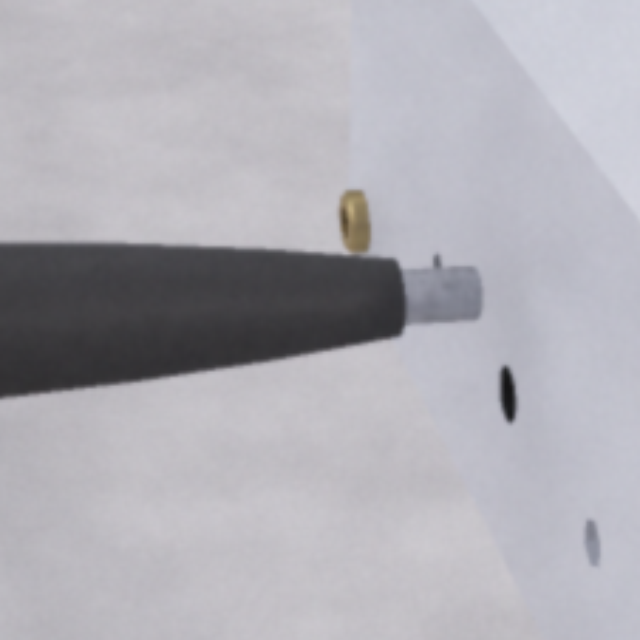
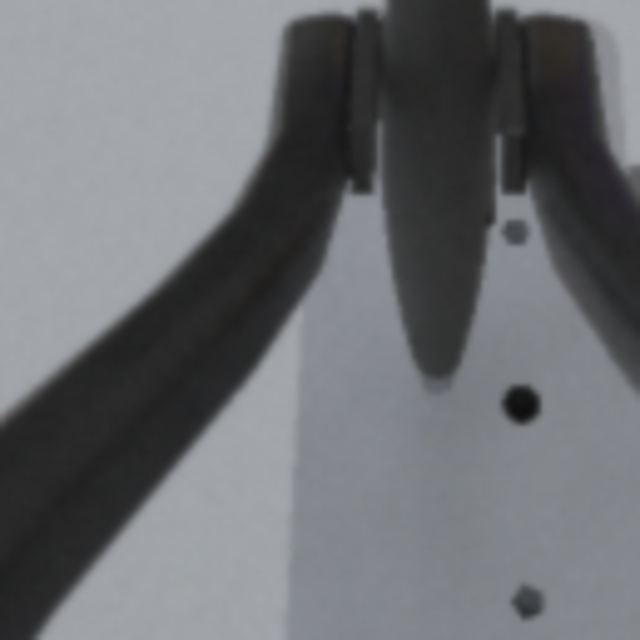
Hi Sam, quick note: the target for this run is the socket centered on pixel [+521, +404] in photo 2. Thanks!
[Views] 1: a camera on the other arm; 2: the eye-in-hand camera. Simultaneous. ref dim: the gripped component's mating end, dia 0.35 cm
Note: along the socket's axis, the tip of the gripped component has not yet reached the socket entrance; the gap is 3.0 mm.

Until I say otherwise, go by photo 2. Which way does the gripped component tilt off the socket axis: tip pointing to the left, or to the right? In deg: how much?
right, 1 deg
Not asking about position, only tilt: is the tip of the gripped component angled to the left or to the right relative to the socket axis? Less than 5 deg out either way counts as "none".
none
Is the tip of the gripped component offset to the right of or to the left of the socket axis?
left
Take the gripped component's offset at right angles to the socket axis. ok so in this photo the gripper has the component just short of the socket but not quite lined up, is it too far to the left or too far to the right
too far to the left
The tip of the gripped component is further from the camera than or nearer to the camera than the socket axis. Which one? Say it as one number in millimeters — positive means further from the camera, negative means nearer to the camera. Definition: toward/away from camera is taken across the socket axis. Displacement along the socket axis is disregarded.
+0.4
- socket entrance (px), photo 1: (507, 394)
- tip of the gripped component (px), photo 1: (475, 293)
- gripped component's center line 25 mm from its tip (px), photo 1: (76, 315)
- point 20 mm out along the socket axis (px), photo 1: (210, 422)
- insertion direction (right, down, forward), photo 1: [0.95, -0.12, 0.30]
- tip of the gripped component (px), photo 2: (437, 377)
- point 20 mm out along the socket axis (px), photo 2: (532, 309)
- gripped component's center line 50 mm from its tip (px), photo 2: (437, 103)
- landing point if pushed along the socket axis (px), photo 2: (436, 390)
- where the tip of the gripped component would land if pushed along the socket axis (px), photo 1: (521, 289)
